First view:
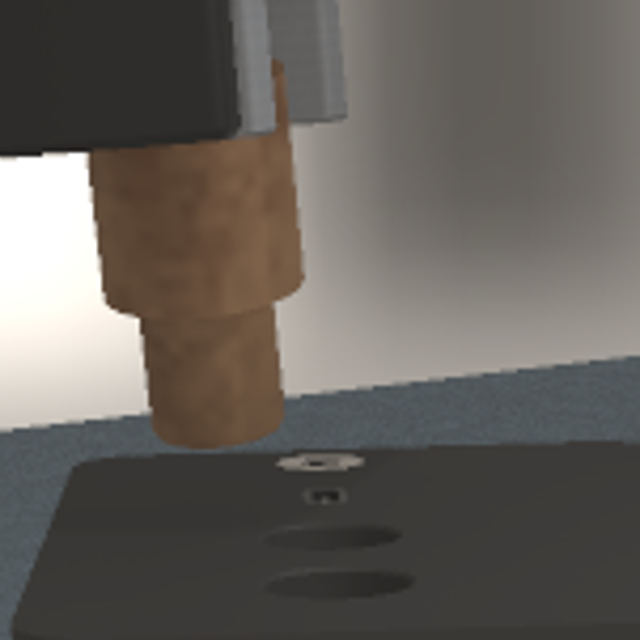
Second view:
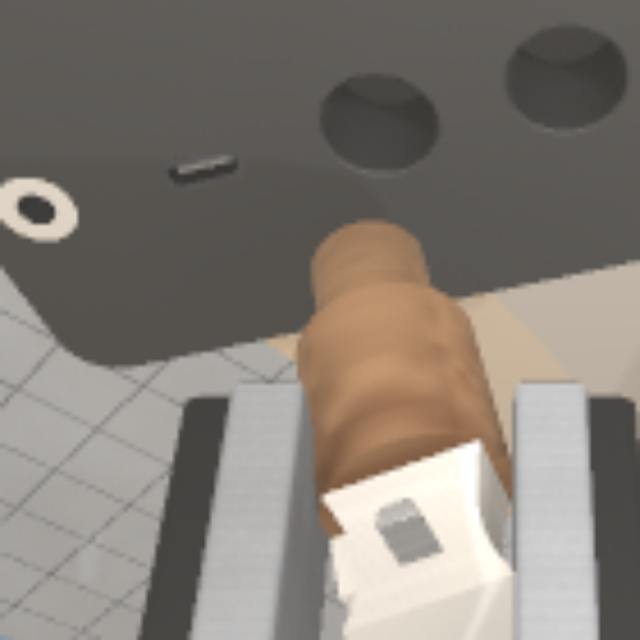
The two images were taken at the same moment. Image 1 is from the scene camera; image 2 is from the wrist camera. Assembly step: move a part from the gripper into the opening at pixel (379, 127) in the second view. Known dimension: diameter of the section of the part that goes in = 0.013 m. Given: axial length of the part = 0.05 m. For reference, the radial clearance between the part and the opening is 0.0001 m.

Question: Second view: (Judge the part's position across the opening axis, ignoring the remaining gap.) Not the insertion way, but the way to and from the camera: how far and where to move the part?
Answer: 11.4 mm closer to the camera
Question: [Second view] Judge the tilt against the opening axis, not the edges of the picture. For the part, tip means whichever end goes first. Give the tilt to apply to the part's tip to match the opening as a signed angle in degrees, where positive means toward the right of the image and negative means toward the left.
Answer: +12.2°
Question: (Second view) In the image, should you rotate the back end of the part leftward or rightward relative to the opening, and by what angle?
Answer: Leftward, 12.2°
